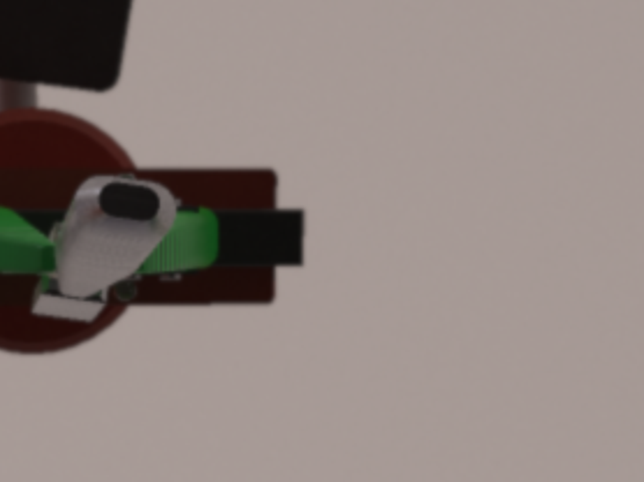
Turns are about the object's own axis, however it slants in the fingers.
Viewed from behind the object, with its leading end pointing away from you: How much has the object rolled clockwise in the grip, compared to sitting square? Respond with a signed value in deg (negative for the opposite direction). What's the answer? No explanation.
-8.4

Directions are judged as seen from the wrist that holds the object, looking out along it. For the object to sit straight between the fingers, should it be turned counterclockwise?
No
